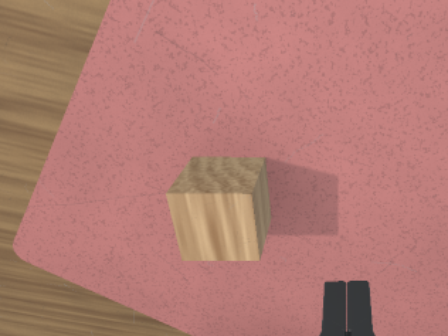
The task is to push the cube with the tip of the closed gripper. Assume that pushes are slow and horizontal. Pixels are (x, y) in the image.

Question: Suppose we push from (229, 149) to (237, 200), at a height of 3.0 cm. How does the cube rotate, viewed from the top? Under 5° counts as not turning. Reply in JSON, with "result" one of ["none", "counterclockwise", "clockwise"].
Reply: {"result": "clockwise"}
